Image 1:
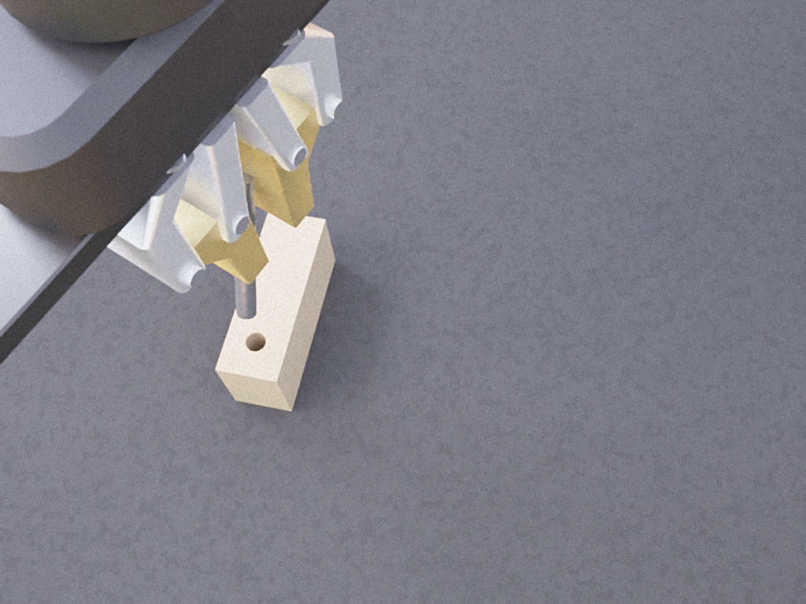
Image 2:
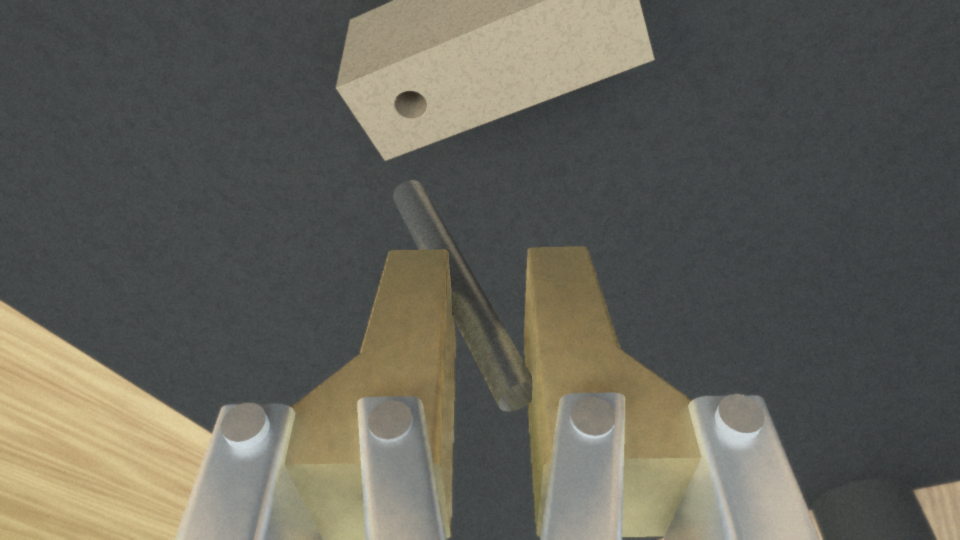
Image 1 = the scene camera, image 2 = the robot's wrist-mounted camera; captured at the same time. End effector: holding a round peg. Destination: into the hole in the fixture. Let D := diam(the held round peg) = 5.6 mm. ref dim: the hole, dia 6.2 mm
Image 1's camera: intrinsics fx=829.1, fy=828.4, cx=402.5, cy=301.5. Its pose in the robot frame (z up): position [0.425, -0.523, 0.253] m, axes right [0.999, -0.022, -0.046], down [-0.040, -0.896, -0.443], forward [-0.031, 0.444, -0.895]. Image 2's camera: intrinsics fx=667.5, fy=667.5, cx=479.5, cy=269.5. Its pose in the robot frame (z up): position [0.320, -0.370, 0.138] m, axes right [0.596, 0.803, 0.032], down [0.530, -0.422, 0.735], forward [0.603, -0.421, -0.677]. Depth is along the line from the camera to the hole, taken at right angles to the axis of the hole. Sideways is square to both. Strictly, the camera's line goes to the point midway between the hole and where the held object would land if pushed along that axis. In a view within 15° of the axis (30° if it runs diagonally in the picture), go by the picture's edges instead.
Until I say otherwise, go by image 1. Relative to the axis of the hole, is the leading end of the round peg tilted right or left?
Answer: Left

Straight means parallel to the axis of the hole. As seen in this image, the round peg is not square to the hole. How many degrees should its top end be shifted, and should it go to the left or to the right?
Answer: 17 degrees, to the left

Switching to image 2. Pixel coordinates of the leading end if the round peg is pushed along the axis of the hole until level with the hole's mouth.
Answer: [413, 116]

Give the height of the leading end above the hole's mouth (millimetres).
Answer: 23.0

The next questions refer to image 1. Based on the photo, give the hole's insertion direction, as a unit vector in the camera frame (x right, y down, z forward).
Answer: [0.05, 0.44, 0.90]

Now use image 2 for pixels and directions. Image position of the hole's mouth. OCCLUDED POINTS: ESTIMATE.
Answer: [410, 105]

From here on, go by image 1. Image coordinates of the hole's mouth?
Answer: [255, 341]

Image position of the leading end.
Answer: [246, 312]

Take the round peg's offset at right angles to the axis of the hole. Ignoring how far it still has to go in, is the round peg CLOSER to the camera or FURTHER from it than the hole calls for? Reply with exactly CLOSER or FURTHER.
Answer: CLOSER

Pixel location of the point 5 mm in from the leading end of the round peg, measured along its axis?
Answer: [246, 299]

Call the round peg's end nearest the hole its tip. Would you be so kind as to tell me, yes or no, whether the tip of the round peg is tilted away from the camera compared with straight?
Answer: No

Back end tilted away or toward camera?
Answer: away

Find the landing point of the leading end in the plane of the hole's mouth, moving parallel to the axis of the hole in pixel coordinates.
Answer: [263, 345]

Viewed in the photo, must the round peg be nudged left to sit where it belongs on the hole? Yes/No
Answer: Yes

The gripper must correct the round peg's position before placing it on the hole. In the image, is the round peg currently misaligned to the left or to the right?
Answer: To the right

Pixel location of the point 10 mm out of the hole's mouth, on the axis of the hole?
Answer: [248, 328]

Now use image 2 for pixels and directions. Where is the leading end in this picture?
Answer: [408, 193]

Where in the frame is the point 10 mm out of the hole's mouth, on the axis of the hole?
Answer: [408, 136]

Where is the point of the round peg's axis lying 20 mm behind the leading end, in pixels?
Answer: [448, 267]

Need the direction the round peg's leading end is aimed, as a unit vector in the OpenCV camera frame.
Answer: [-0.38, -0.64, 0.67]

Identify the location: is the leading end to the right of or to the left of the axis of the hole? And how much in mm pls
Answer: 0.7 mm right

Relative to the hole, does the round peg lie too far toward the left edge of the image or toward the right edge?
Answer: It lies too far toward the right edge.
